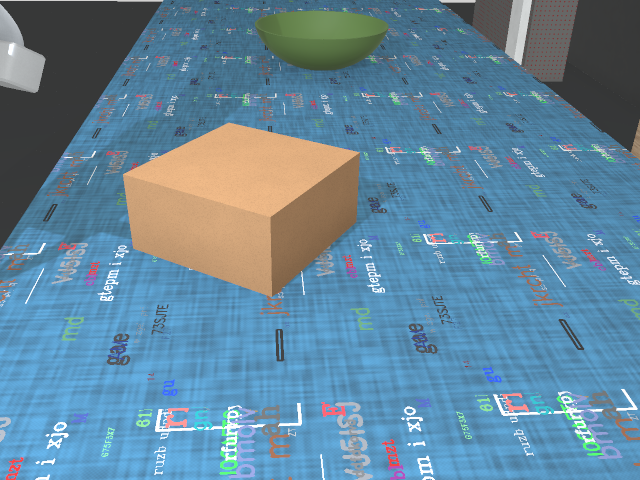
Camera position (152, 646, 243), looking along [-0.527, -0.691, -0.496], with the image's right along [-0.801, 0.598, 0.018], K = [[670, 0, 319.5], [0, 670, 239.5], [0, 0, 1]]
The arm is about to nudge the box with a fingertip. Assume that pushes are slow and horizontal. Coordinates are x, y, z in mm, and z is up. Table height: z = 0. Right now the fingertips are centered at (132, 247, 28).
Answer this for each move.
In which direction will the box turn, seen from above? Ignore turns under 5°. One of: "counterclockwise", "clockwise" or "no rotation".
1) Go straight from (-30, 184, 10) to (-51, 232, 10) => no rotation
